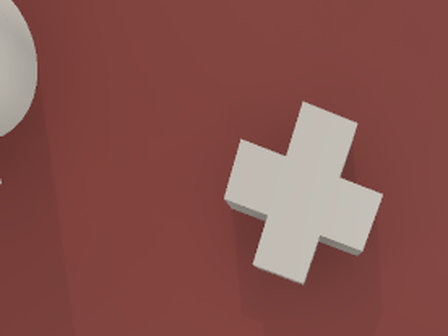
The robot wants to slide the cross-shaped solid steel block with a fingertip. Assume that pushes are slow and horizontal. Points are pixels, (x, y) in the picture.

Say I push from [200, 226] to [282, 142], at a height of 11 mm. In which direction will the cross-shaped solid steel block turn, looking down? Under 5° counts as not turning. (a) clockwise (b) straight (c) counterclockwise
a
